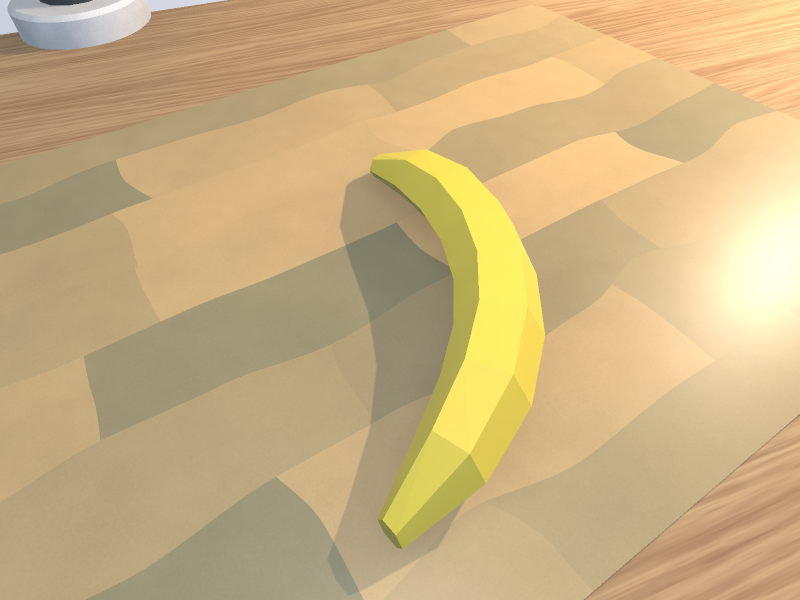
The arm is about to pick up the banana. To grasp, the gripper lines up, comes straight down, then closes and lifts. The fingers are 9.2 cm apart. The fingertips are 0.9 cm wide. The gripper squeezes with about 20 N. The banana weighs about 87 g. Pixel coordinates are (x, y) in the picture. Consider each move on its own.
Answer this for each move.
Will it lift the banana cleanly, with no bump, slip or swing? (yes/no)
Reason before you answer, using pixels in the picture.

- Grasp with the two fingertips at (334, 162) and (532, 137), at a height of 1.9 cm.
Way in: clear.
The fingers overlap it by 0.2 cm from their tips.
They meet a corner or a slope.
That's too steep for friction to hold.
Answer: no

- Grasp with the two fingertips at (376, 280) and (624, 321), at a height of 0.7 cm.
Way in: clear.
The fingers overlap it by 2.0 cm from their tips.
Width at the pads: 3.3 cm
Once gripped, the pads press on it head-on.
Weight: about 87 g
Center of mass: (467, 279), 0.8 cm horizontally from the middle of where it's gripped
The pads can hold that.
Answer: yes

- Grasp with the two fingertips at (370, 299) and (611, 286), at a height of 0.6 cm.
Way in: clear.
The fingers overlap it by 2.1 cm from their tips.
Width at the pads: 3.1 cm
Once gripped, the pads press on it head-on.
Weight: about 87 g
Center of mass: (467, 279), 1.1 cm horizontally from the middle of where it's gripped
The pads can hold that.
Answer: yes

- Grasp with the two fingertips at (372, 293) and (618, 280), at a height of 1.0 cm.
Way in: clear.
The fingers overlap it by 1.6 cm from their tips.
Width at the pads: 3.1 cm
Once gripped, the pads press on it head-on.
Weight: about 87 g
Center of mass: (467, 279), 1.0 cm horizontally from the middle of where it's gripped
The pads can hold that.
Answer: yes
